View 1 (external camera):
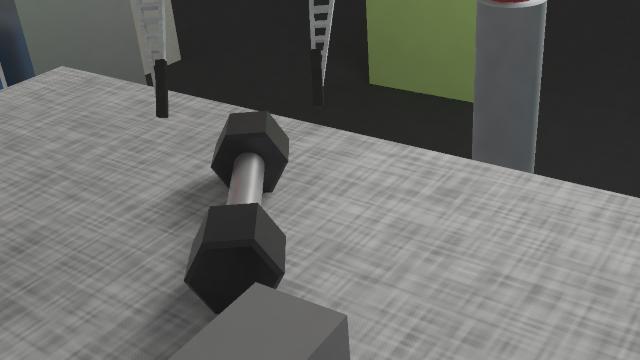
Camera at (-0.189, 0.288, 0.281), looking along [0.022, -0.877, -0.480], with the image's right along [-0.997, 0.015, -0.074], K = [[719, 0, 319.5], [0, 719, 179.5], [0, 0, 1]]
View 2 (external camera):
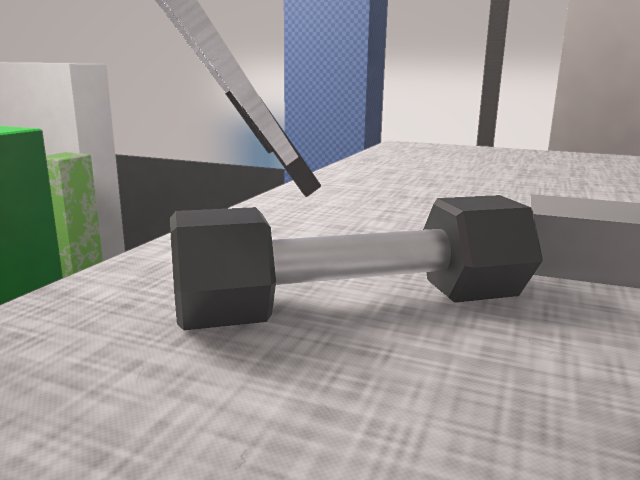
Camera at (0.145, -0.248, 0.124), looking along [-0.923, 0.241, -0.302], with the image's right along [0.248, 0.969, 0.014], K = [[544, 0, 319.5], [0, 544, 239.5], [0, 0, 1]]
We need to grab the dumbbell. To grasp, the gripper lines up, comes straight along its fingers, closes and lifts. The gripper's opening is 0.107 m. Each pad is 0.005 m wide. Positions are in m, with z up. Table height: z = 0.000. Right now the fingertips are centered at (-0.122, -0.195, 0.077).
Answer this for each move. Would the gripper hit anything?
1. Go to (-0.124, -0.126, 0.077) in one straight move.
No
